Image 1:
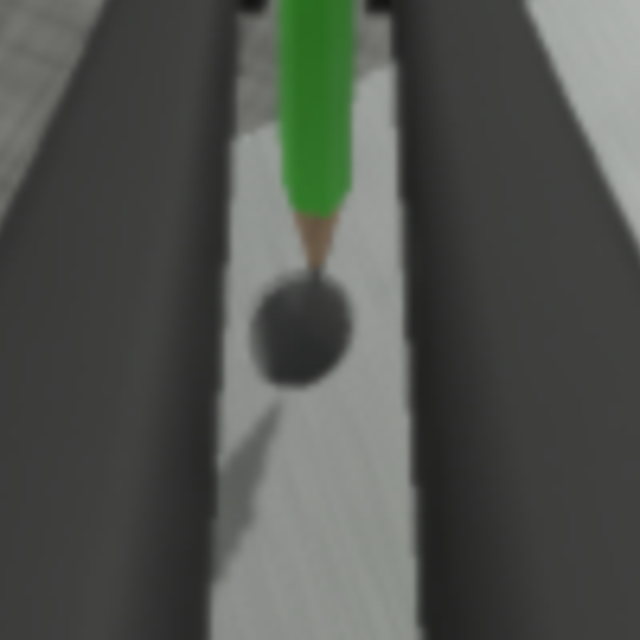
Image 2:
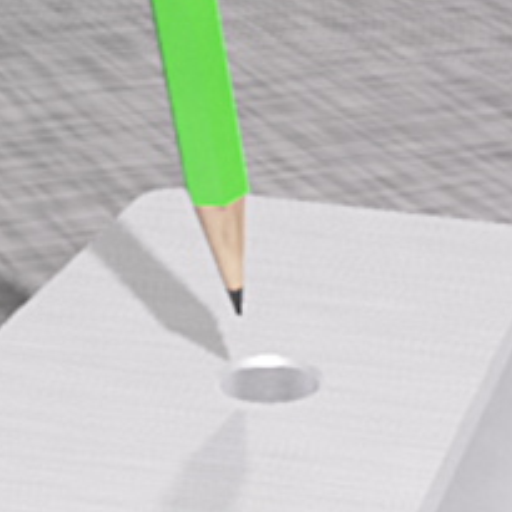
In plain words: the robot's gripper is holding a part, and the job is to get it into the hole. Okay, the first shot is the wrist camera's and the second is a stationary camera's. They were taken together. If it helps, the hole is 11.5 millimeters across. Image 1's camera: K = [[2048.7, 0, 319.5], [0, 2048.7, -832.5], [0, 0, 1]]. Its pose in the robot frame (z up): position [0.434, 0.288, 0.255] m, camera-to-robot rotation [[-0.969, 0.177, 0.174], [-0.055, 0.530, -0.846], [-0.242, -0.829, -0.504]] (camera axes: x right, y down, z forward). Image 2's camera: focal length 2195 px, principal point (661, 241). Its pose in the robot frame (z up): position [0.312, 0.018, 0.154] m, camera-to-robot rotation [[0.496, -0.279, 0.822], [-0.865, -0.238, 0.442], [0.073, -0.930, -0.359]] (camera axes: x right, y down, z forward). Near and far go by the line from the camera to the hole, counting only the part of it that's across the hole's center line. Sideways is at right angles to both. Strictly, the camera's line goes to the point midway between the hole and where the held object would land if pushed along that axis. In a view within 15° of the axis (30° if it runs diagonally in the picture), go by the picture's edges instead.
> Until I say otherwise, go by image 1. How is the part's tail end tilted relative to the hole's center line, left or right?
Right

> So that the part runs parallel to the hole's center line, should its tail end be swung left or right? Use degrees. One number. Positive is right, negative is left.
-13

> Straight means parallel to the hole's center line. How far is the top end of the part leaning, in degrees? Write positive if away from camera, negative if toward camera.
-6°

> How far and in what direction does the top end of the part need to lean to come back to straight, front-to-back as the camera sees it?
6° away from the camera

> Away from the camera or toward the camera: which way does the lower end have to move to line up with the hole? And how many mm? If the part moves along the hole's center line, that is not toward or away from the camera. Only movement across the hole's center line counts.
Away, 2.7 mm

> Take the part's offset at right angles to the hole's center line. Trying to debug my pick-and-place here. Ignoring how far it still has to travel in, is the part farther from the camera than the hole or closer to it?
Closer
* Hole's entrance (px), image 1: (296, 328)
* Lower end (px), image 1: (316, 280)
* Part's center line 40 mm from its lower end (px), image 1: (316, 37)
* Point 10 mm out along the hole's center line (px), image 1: (273, 276)
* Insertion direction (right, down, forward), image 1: [0.24, 0.83, 0.50]
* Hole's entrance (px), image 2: (269, 379)
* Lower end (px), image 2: (239, 314)
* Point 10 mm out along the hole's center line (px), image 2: (270, 301)
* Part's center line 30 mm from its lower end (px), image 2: (198, 87)
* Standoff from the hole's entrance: 9.8 mm
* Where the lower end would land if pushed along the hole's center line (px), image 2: (239, 391)
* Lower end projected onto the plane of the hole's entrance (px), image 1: (338, 331)
